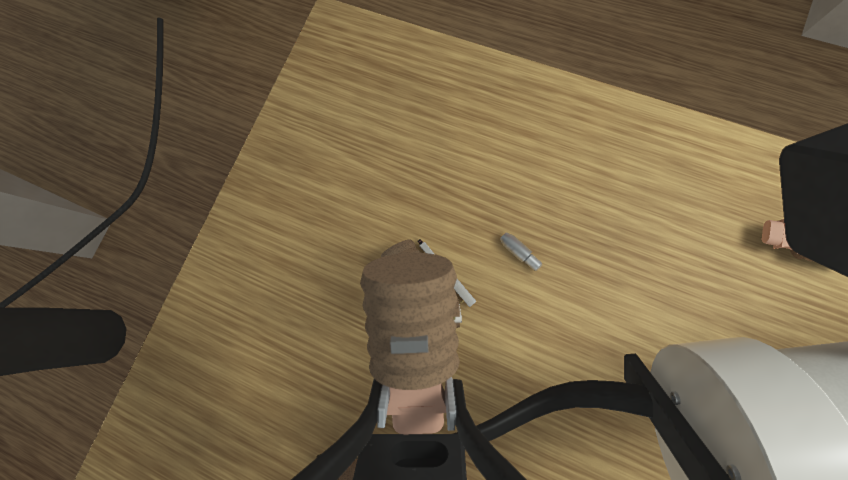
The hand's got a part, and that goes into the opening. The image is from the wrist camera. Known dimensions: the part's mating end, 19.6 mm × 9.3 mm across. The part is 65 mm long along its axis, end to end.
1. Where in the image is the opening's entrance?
[419, 453]
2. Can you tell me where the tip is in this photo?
[418, 425]
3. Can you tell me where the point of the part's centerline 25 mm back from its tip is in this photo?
[414, 369]
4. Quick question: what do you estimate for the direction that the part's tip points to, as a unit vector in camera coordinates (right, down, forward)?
[0.05, 0.95, 0.29]
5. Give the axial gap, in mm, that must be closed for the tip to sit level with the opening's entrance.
9.7 mm
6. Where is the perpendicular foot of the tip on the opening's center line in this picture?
[418, 433]
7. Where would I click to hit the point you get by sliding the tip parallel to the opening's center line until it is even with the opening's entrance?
[419, 444]
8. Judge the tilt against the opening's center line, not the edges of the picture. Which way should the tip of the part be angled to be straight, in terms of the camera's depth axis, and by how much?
Away from the camera, 3°
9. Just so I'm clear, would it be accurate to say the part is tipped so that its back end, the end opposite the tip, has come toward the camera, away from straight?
No
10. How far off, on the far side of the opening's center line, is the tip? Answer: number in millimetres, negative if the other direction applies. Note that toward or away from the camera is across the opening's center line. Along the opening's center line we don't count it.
4.2
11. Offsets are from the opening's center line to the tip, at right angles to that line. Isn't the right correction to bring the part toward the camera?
Yes
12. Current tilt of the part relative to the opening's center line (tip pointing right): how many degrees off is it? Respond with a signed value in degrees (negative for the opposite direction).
1
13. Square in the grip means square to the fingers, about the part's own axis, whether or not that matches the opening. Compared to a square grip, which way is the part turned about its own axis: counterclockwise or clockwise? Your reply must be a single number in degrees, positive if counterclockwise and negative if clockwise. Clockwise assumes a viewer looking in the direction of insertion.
0
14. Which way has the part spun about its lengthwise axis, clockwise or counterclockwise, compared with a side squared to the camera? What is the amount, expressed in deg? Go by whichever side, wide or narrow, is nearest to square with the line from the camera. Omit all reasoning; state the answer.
4° clockwise
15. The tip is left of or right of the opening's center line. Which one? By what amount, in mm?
0.3 mm right
